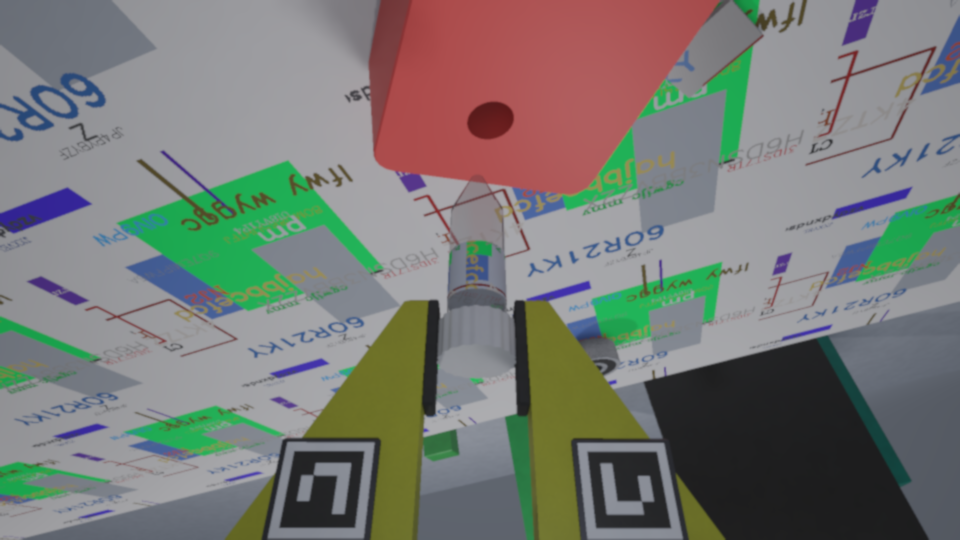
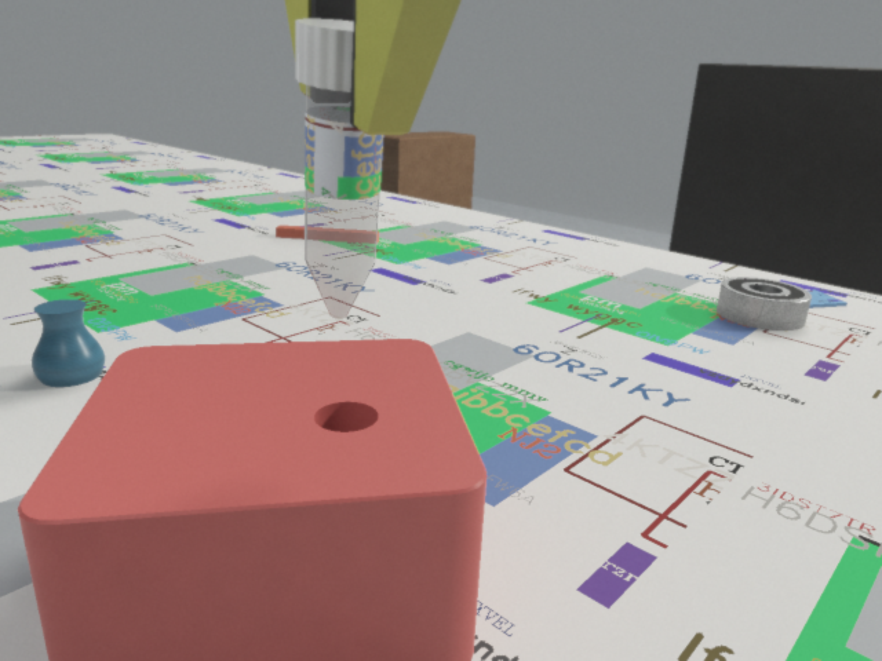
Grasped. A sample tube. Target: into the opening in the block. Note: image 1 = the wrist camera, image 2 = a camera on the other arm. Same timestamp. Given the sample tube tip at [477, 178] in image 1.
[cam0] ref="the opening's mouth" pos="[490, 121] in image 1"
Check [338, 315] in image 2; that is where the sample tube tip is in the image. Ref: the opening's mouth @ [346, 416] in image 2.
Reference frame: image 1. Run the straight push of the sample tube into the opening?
Not yet. Tilt the sample tube's tail end 8° right and 2° farther from the camera, pivoting on its leading end. Shift the sample tube 6.9 mm right and 5.8 mm farther from the camera. Then push it straight in.
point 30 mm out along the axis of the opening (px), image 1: [509, 198]
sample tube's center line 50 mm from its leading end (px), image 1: [476, 360]
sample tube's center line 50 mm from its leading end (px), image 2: [348, 27]
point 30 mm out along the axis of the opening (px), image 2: [345, 281]
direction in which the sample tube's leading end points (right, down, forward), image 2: [-0.11, 0.88, 0.47]
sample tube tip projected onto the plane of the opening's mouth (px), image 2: [339, 437]
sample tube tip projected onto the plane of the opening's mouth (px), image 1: [463, 110]
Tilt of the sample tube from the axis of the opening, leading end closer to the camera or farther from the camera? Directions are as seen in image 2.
farther
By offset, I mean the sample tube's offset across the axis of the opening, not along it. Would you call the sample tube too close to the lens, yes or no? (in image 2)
Yes
